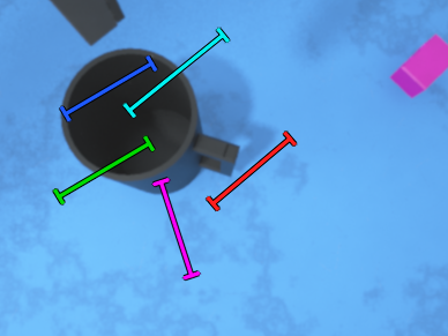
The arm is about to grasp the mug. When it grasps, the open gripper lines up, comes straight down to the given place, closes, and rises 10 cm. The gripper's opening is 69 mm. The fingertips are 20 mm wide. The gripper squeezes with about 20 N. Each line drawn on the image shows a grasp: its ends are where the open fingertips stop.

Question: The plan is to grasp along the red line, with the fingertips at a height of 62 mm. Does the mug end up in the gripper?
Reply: No
